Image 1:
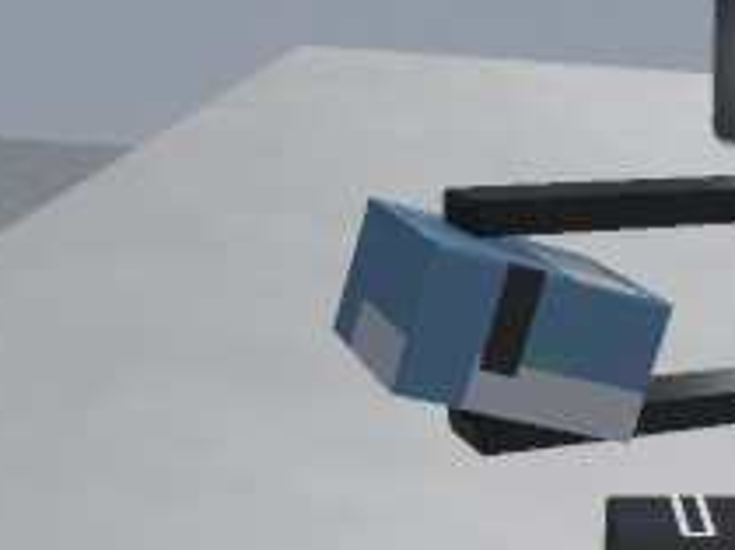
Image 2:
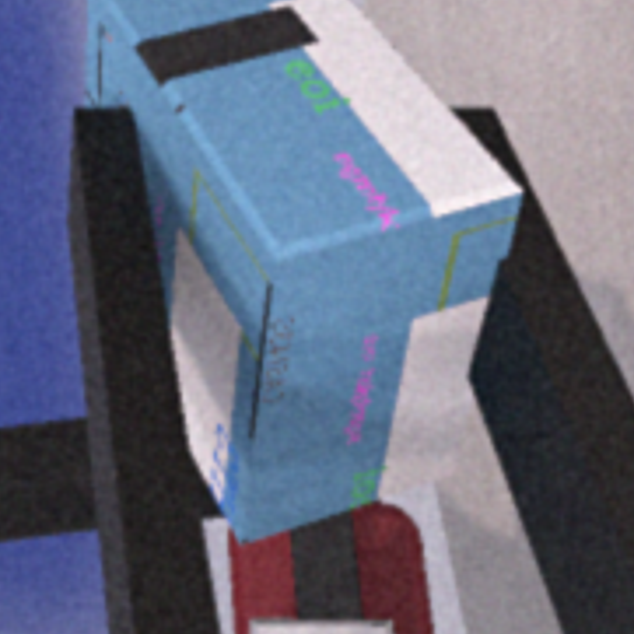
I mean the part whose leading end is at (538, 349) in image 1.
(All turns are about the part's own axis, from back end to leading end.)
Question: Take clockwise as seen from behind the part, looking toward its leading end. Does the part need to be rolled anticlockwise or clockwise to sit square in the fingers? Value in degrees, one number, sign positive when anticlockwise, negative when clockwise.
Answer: -18
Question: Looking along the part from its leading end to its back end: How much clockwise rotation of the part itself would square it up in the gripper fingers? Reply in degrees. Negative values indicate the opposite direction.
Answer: -18
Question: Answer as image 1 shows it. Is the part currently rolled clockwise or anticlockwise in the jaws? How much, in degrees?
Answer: Clockwise, 18 degrees
